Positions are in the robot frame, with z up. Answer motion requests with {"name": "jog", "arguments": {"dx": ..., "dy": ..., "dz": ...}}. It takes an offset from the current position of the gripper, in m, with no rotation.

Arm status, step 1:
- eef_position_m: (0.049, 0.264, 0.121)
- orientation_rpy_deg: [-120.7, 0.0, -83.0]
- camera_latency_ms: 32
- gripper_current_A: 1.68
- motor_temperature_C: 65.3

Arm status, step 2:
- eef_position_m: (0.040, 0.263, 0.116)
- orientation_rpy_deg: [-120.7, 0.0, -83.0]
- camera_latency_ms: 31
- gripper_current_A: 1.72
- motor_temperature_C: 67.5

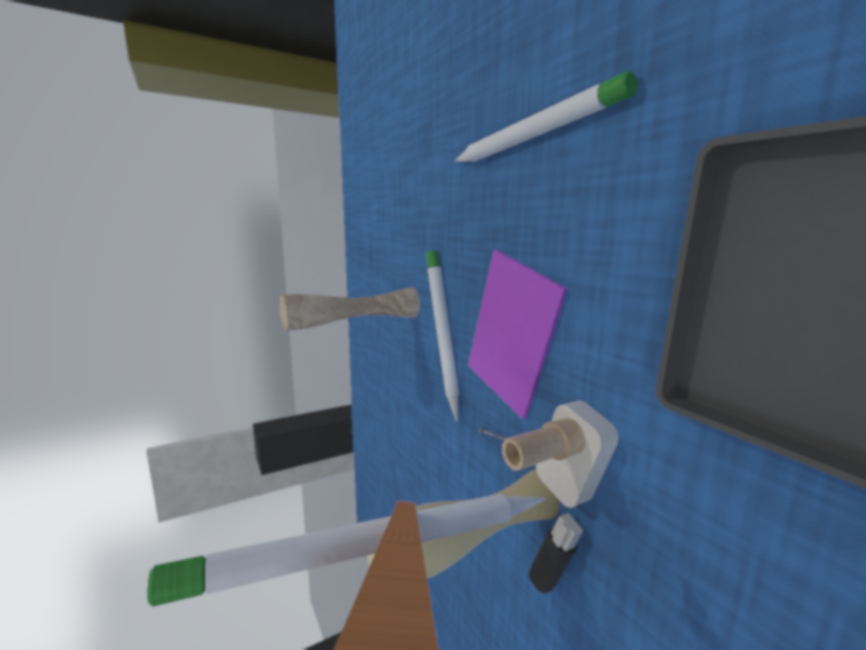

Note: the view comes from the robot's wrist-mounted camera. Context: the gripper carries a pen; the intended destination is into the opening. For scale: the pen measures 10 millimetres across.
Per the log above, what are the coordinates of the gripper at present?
(0.040, 0.263, 0.116)

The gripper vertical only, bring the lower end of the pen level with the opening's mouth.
{"name": "jog", "arguments": {"dx": 0.000, "dy": 0.000, "dz": -0.007}}

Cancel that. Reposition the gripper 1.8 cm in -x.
{"name": "jog", "arguments": {"dx": -0.018, "dy": 0.000, "dz": 0.000}}
